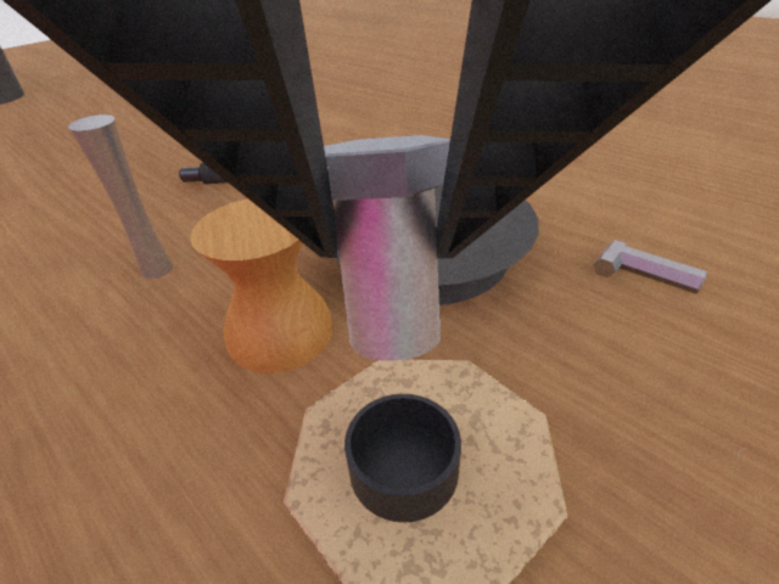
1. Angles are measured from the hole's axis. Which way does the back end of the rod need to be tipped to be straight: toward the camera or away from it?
The back end needs to be tipped toward the camera.

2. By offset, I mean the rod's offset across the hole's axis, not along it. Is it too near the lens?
No

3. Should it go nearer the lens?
Yes

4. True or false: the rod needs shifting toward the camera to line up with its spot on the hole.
True
